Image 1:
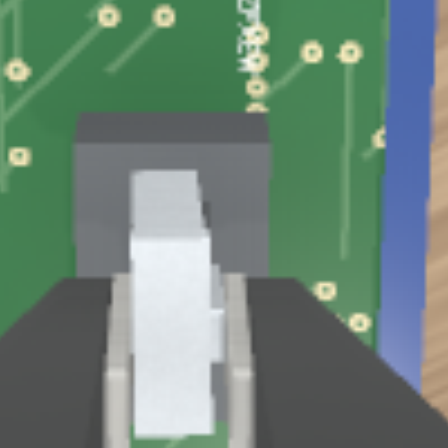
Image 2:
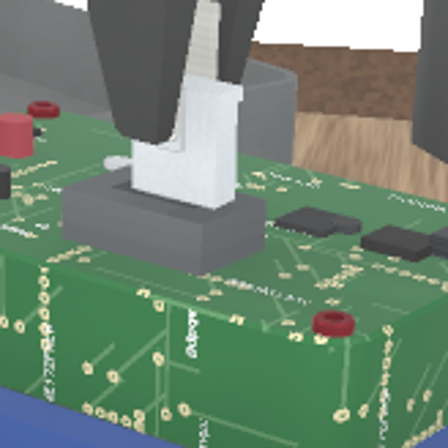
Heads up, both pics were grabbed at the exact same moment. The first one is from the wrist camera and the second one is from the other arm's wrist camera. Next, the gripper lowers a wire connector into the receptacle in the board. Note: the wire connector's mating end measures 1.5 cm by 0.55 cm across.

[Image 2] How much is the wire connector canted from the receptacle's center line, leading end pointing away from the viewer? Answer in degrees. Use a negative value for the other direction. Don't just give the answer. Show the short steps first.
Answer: Leading end at x=183, y=195
10 mm back along its center line: x=184, y=128
If it were straight, that would be at x=185, y=127
The difference has a component of 0.6 px toward the viewer
At about 1.81 px/mm, that's 0.6 / 1.81 = 0.3 mm
Its rear end leans asin(0.3 / 10) = 2° that way, so its leading end points away from the viewer
=> 2
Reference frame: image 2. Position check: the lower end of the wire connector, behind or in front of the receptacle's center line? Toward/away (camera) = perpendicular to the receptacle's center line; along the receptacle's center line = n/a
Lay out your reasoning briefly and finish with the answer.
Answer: Image 2: leading end at x=183, y=195, receptacle at x=163, y=193
Image 1: leading end at x=165, y=251, receptacle at x=172, y=285
Let g be the gap along the axis, d the offset away from image 2's camera, and s the offset to the right in image 2
s ≈ 3.0 mm
In image 2 it looks -0.2 mm out along the axis: 0.96 g + 0.29 d = -0.2
In image 1 it looks -0.6 mm across the axis (right is positive): -0.8 d - 0.6 s = -0.6
Solving: g = 0.2 mm, d = -1.5 mm
=> in front
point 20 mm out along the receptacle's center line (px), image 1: x=170, y=396
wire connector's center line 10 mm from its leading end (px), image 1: x=169, y=300
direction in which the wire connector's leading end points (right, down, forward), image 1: [-0.04, -0.26, 0.97]
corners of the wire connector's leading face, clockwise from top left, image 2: x=132, y=189, x=154, y=180, x=235, y=200, x=214, y=210
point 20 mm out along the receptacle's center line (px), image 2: x=166, y=56
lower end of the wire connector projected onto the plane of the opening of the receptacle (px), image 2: x=183, y=197
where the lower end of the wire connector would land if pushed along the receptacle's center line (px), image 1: x=165, y=249
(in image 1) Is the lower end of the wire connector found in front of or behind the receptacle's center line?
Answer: in front
